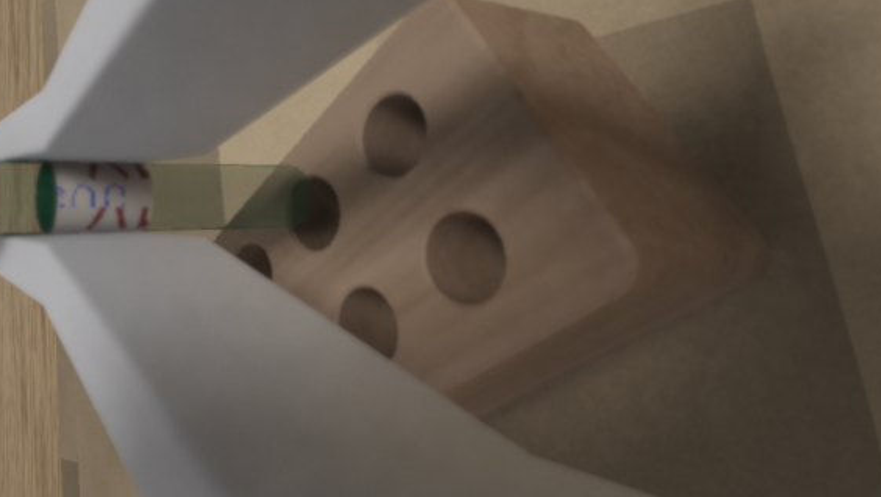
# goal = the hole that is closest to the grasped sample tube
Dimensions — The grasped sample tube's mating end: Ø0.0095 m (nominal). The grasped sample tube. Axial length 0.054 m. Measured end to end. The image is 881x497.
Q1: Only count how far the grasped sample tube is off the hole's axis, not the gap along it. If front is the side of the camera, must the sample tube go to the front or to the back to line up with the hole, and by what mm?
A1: To the front, 1.5 mm.
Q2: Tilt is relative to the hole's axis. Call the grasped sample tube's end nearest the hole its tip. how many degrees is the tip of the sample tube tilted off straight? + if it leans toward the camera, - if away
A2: +3°
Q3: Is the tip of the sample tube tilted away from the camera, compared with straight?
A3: No
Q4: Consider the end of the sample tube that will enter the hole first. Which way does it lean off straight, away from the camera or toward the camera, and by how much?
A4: Toward the camera, 3°
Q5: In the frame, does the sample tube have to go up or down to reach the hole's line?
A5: It has to go down in the frame.
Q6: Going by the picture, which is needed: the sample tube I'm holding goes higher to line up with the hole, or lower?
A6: lower
